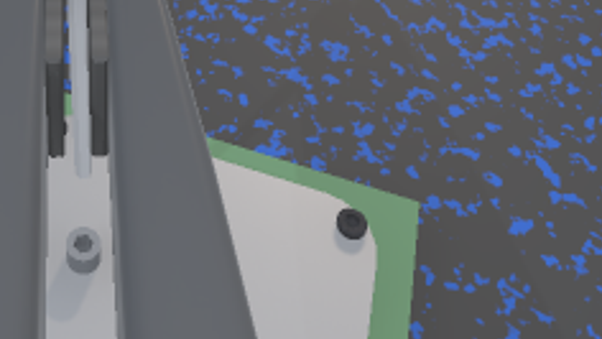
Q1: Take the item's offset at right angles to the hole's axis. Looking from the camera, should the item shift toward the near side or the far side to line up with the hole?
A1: Far side

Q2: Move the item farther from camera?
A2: Yes

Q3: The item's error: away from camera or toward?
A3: Toward the camera.
